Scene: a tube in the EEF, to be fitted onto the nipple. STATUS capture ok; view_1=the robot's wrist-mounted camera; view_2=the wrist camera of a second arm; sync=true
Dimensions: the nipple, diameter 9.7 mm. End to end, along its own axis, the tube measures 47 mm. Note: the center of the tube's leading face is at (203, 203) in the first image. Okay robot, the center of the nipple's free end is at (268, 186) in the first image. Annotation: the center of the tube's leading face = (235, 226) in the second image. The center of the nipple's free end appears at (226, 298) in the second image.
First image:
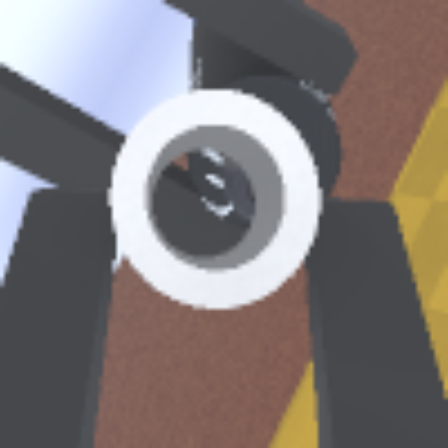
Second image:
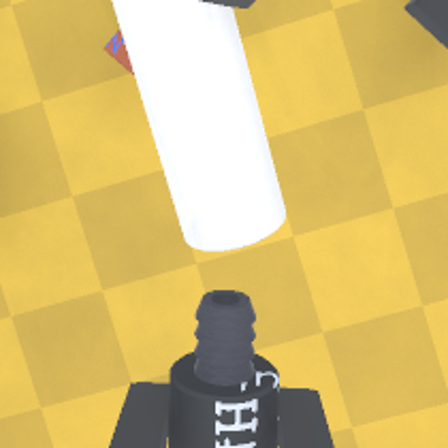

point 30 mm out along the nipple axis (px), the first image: (279, 287)
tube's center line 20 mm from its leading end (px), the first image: (207, 200)
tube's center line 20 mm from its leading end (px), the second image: (199, 98)
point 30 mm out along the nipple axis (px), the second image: (230, 110)
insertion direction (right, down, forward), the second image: [-0.01, 0.98, 0.19]
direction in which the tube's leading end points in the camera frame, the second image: [0.27, 0.92, 0.29]
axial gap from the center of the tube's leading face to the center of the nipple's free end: 14.2 mm
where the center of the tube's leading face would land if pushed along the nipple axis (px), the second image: (233, 318)
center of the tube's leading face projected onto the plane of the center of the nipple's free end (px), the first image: (203, 162)
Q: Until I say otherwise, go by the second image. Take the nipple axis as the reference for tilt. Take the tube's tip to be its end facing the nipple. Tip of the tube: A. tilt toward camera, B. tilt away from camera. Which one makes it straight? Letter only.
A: A
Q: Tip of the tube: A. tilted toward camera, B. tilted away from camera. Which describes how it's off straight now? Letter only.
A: B
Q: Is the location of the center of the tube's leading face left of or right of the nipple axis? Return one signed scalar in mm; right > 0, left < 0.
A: +1.2
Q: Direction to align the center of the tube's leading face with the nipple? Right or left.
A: left
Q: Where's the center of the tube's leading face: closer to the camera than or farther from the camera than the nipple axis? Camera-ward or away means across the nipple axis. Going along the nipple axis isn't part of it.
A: closer
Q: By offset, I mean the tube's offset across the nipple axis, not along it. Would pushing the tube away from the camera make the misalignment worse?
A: No
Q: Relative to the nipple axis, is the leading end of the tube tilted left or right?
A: right
